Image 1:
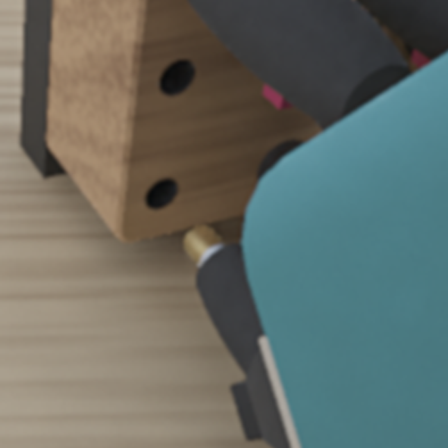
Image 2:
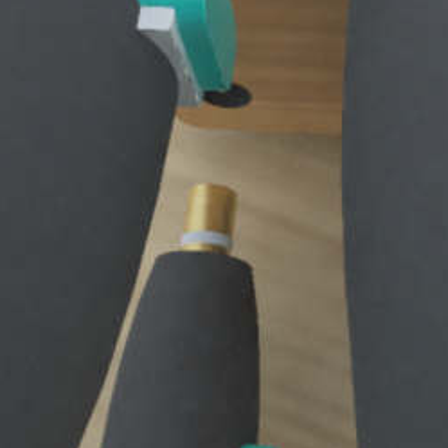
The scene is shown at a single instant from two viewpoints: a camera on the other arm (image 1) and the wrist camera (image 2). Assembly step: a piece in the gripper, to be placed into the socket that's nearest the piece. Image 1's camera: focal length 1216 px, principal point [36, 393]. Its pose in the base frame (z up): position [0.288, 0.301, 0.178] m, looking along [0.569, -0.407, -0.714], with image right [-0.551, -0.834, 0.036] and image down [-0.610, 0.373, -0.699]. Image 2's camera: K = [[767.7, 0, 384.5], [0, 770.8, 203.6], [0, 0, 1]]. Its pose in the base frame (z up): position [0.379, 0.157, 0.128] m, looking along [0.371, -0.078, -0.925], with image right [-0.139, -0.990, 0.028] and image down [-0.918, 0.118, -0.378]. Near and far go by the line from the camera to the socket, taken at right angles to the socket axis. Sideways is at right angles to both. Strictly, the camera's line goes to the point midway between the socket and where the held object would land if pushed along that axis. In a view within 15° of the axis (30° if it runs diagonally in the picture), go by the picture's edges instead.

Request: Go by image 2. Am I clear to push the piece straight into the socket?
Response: Yes. It's lined up and straight, so guide it straight in.
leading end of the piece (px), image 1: [197, 238]
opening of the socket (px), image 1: [161, 194]
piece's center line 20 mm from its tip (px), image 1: [251, 303]
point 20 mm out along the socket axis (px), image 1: [211, 254]
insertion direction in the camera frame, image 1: [-0.40, -0.67, 0.63]
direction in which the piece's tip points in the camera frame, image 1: [-0.40, -0.67, 0.63]
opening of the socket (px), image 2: [224, 94]
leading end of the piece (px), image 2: [213, 192]
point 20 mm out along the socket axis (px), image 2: [206, 231]
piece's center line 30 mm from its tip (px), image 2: [183, 430]
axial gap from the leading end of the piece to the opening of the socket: 14.5 mm
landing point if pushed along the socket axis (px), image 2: [226, 96]
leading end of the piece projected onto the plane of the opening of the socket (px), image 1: [162, 195]
